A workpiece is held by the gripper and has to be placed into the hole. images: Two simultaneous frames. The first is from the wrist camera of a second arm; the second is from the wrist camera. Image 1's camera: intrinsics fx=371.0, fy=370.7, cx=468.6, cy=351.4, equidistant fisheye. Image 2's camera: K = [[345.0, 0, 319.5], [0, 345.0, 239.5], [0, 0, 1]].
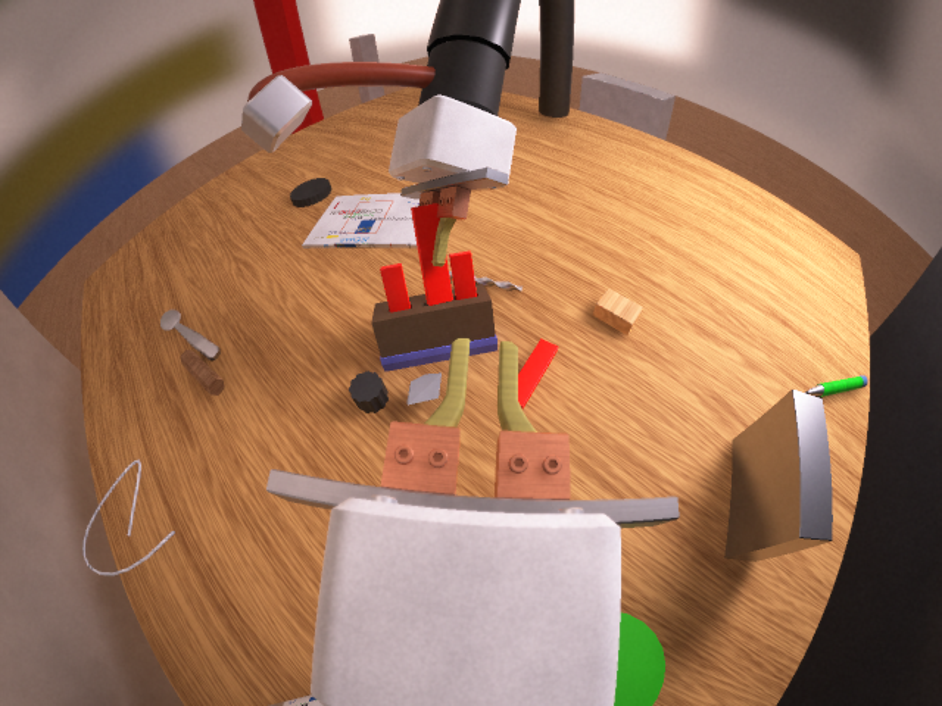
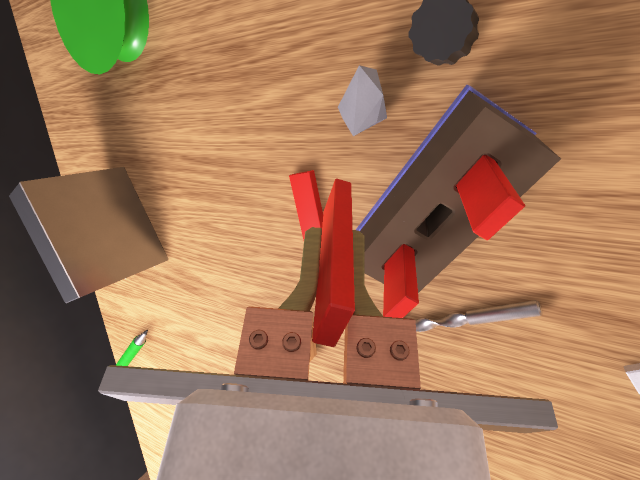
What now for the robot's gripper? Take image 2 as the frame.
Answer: Tilt the workpiece's back end 6° left and 5° towards the camera, pivoting on its tip. Turn it 12° clockwise, as seen from its back end. Move the workpiece 37 mm right and 20 mm away from the camera. Then slide it straight in.

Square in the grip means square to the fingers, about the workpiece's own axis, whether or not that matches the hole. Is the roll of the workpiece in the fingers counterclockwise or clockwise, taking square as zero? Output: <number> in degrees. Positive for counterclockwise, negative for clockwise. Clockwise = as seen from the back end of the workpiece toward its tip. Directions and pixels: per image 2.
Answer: -14
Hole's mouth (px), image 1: (433, 302)
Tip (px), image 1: (440, 302)
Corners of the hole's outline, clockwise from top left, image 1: (422, 302), (443, 298), (444, 302), (422, 306)
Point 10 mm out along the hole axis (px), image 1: (430, 289)
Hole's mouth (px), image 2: (434, 222)
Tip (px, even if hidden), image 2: (337, 197)
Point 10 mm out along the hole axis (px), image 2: (436, 235)
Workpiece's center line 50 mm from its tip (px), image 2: (333, 301)
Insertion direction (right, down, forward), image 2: [0.17, -0.55, 0.82]
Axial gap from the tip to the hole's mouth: 17 mm
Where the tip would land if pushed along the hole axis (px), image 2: (342, 178)
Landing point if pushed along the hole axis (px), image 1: (444, 327)
